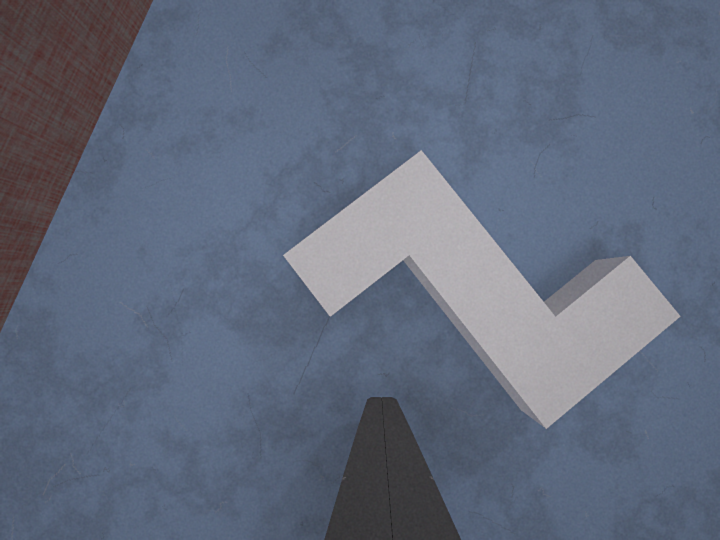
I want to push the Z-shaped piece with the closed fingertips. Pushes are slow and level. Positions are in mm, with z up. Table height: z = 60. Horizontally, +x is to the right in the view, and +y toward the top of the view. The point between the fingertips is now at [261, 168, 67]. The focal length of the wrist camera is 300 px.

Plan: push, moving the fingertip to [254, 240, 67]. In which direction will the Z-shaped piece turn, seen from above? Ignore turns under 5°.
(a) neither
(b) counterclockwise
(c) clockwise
c

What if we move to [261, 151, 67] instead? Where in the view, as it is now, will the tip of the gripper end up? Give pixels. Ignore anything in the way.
[380, 446]

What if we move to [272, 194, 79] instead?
[415, 338]
